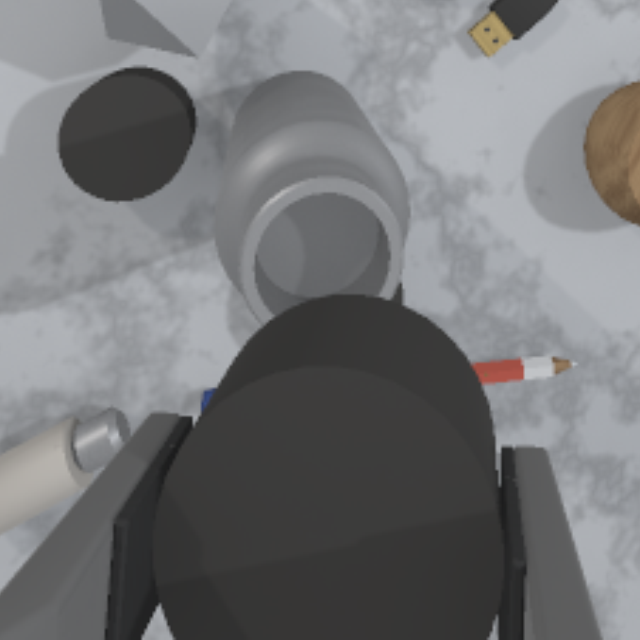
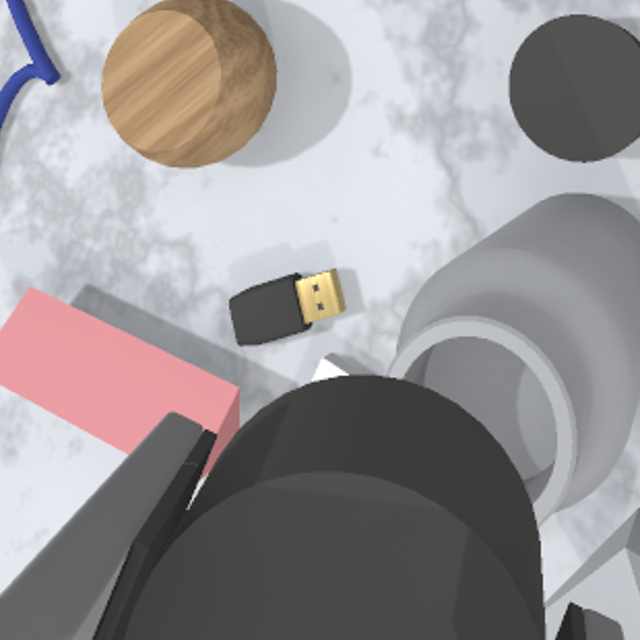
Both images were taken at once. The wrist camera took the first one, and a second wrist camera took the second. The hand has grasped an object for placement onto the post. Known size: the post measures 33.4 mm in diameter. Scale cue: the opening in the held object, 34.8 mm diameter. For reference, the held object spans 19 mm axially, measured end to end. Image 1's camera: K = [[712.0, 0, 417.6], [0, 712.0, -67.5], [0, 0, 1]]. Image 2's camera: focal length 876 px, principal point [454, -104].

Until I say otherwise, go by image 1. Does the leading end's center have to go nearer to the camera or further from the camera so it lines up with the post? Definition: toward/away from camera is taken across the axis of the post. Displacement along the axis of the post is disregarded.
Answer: nearer

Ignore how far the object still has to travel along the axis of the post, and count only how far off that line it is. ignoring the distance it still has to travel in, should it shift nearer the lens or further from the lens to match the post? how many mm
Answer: nearer the lens, 4.4 mm

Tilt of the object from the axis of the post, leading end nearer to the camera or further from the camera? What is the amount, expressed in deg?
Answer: further, 5°

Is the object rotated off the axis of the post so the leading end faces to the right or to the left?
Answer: right

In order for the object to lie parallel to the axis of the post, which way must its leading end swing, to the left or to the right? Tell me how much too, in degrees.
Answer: left, 15°

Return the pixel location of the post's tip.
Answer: [323, 261]

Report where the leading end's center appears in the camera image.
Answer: [352, 440]

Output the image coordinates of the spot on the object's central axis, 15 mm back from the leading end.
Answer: [332, 524]

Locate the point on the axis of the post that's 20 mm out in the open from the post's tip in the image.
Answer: [332, 308]

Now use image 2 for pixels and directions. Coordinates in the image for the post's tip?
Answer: [473, 428]

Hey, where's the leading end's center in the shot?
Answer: [365, 555]

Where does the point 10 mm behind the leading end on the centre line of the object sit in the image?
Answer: [349, 624]

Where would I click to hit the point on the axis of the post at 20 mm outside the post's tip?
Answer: [433, 482]

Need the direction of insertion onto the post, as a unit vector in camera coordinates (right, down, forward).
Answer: [0.30, 0.19, 0.94]

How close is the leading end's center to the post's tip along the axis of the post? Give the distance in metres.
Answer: 0.0484 m

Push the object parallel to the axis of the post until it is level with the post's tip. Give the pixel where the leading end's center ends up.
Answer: [482, 400]

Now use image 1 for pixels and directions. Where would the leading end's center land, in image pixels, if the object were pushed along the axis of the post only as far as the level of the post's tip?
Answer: [323, 284]

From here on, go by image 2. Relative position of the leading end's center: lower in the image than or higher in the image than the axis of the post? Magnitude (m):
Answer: higher, 0.0042 m
